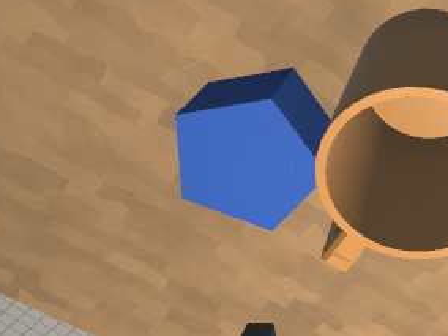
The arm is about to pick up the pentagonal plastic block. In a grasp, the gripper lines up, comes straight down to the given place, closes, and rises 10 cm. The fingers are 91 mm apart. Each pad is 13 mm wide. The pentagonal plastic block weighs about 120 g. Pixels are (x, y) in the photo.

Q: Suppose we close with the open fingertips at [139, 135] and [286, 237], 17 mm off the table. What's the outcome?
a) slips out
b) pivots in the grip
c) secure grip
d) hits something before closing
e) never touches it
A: a
